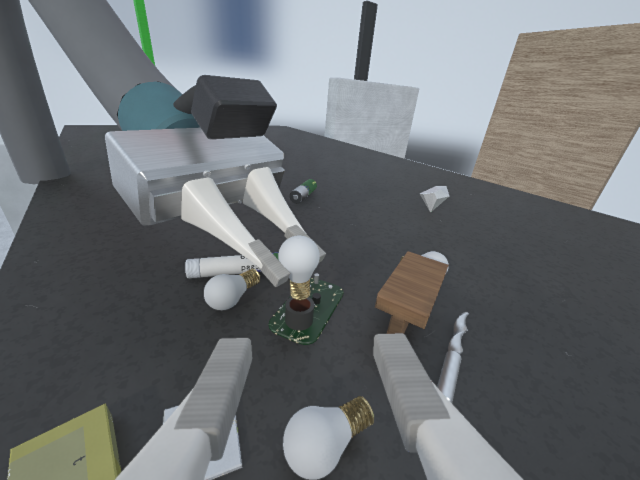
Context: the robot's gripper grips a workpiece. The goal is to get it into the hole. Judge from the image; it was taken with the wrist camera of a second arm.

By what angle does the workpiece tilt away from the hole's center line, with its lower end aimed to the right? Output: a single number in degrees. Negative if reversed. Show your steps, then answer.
Lower end at (300, 294)
30 mm back along its center line: (299, 256)
If it were straight, that would be at (302, 258)
The difference has a component of 3.4 px to the left
At about 1.53 px/mm, that's 3.4 / 1.53 = 2.2 mm
Its rear end leans asin(2.2 / 30) = 4° that way, so its lower end points to the right
So: 4
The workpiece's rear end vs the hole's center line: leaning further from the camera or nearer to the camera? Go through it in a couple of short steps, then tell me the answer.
If it were straight, the workpiece would be seen about 51° from end-on
It's seen about 54° from end-on
Its rear end leans 54 - 51 = 3° further from the camera, so its lower end points nearer to the camera
So: further
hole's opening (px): (300, 304)
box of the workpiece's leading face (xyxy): [290, 288, 310, 300]
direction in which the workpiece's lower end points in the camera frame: [0.00, 0.91, 0.42]
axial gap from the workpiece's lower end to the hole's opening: 9.1 mm
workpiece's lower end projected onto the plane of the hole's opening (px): (299, 304)
